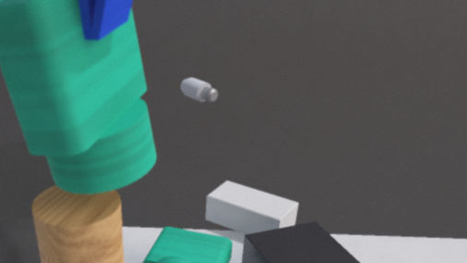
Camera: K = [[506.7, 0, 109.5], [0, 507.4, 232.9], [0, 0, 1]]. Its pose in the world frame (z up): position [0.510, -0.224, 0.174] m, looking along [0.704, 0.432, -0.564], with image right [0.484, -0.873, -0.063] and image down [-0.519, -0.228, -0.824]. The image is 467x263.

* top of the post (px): [76, 202]
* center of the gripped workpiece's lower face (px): [104, 166]
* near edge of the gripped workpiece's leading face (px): [108, 191]
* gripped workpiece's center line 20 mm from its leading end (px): [85, 92]
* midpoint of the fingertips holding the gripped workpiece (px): [66, 27]
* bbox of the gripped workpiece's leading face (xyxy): [54, 142, 156, 194]
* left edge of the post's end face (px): [32, 206]
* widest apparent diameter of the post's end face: 89 px
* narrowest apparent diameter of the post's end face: 45 px

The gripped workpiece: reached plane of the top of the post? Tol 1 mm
no
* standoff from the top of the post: 0.0071 m
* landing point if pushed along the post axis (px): [106, 190]

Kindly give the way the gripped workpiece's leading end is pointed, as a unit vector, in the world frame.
[0.08, -0.14, -0.99]

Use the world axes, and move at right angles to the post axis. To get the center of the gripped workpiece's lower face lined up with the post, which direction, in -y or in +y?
+y

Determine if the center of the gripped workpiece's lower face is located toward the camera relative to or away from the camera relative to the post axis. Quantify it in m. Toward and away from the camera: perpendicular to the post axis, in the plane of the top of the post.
away, 0.0045 m

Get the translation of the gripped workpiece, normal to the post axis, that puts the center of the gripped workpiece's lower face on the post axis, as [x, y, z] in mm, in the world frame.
[-8.3, 4.3, 0.0]

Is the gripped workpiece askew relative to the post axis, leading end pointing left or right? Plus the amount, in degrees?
right, 9°
